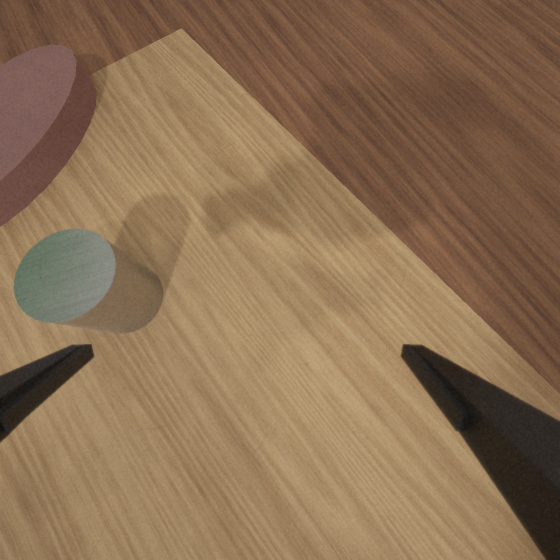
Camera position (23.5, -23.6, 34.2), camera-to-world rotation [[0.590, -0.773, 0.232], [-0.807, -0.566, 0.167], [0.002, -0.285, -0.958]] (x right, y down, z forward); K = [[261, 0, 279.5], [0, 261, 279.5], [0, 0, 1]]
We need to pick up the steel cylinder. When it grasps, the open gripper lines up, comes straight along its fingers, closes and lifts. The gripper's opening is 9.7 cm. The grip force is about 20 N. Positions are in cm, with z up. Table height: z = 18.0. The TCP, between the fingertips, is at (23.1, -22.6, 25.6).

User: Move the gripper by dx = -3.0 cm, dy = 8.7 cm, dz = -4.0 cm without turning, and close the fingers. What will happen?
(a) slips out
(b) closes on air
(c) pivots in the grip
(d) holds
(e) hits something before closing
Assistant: d

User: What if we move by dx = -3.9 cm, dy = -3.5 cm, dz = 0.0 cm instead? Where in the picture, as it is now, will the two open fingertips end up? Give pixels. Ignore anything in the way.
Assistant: (72, 559) and (447, 558)

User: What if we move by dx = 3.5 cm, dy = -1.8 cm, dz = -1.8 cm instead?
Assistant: (221, 305) and (463, 305)

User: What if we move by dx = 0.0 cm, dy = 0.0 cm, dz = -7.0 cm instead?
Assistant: (177, 353) and (346, 353)
